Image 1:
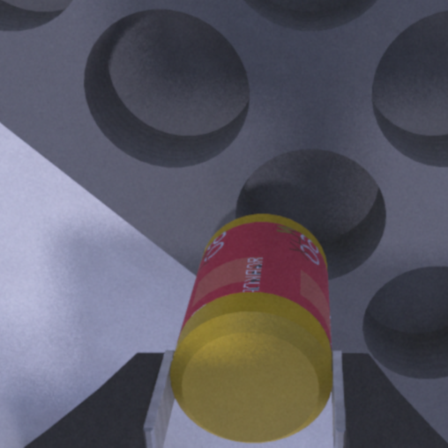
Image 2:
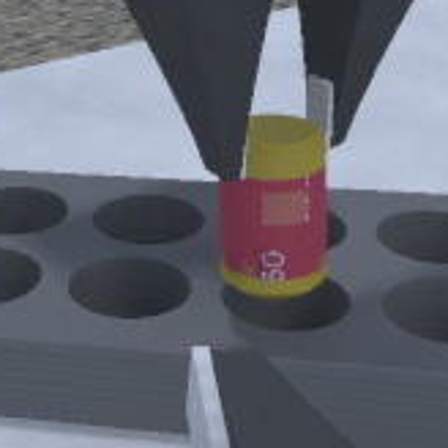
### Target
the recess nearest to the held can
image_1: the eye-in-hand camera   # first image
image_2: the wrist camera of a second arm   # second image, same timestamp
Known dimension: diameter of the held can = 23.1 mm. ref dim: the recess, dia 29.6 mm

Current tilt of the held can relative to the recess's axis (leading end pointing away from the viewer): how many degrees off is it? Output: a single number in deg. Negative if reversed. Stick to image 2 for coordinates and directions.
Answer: -2
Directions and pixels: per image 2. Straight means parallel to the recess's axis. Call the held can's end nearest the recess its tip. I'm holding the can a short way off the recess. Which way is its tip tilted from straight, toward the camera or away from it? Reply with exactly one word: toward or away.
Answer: toward
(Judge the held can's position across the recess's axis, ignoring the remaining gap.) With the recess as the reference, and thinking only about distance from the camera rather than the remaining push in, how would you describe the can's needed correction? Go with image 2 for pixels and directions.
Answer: Further from the camera
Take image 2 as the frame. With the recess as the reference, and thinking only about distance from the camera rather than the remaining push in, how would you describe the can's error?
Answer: Closer to the camera than the target
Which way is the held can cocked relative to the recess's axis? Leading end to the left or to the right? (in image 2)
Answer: Right
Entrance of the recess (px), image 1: (310, 218)
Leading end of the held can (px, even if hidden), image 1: (265, 265)
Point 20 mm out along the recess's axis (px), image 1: (311, 274)
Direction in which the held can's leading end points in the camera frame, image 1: [-0.01, -0.40, 0.92]
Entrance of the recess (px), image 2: (285, 297)
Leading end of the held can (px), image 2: (272, 278)
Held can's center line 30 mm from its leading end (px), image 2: (271, 152)
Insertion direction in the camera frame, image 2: [0.04, 0.94, 0.33]
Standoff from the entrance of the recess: 10 mm
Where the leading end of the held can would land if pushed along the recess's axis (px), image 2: (271, 317)
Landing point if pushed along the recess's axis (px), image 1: (267, 239)
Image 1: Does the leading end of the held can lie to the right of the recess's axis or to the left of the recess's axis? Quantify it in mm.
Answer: Left, 8 mm
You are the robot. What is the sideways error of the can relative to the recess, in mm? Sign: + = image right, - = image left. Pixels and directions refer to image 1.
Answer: -8 mm
